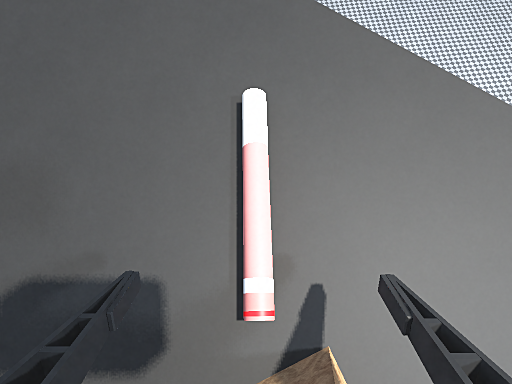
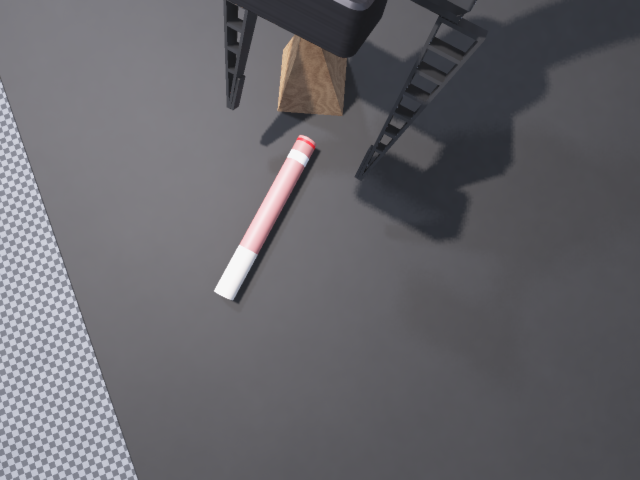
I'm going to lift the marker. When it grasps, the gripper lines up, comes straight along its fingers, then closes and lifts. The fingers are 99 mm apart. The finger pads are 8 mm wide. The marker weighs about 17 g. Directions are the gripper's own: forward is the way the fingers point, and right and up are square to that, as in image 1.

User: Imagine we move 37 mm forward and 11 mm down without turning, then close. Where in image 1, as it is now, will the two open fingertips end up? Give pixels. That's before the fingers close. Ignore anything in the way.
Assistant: (168, 256) and (351, 258)

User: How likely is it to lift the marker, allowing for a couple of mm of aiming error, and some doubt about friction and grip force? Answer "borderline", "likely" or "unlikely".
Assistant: likely

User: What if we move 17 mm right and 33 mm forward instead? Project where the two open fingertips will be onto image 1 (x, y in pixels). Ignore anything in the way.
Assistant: (195, 241) and (387, 243)

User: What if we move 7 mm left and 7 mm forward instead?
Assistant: (130, 269) and (356, 272)

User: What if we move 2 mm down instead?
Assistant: (141, 283) and (377, 286)

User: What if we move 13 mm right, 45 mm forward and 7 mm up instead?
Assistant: (192, 219) and (373, 221)

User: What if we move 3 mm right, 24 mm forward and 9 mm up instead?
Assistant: (163, 234) and (369, 236)

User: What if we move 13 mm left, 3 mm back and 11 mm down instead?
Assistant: (110, 305) and (345, 308)

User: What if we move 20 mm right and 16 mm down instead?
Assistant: (191, 312) and (420, 315)
